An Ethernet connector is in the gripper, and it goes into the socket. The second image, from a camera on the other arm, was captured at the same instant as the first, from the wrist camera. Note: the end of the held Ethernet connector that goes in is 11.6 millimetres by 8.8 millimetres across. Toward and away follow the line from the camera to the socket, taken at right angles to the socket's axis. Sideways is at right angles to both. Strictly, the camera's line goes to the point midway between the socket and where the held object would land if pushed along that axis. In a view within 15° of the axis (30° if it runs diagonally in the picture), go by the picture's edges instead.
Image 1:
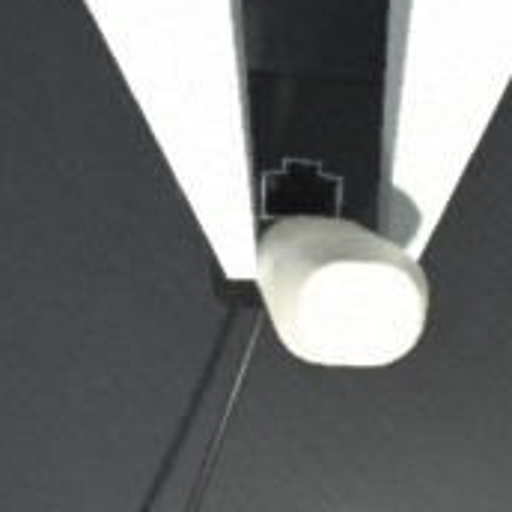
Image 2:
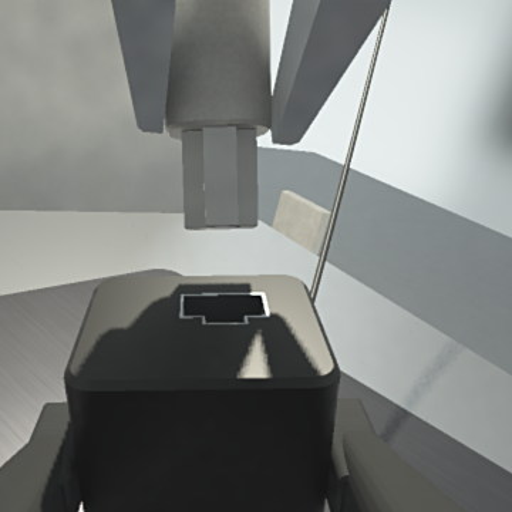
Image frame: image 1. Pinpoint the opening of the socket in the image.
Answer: (301, 197)
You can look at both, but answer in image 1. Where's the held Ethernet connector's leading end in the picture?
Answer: (304, 253)
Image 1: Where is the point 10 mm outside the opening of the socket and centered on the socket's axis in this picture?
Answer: (308, 175)
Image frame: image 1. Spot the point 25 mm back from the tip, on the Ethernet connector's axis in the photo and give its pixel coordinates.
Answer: (325, 275)
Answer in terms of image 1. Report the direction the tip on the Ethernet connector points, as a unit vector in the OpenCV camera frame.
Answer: [-0.12, -0.30, 0.94]
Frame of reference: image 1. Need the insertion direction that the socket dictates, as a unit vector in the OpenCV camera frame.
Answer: [-0.13, 0.07, 0.99]
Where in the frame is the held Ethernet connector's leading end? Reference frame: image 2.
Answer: (220, 228)
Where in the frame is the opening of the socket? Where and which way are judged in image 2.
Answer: (223, 305)
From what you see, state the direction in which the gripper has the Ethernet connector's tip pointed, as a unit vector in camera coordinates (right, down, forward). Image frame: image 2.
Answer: [0.03, 0.99, 0.12]
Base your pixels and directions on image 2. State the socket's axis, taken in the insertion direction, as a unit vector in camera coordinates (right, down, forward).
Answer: [0.02, 0.88, 0.48]
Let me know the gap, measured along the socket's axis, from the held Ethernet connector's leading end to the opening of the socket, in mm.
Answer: 8
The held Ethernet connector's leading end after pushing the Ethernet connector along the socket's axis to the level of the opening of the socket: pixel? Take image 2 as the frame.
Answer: (220, 274)
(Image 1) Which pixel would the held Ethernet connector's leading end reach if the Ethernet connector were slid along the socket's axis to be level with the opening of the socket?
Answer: (299, 267)
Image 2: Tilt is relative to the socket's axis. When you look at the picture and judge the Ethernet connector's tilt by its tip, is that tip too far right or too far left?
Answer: The tip is too far right.
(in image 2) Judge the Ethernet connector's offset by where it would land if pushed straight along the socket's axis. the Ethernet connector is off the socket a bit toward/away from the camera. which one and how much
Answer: away, 12 mm
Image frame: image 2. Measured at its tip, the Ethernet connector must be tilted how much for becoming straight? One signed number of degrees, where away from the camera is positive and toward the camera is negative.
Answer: +22°
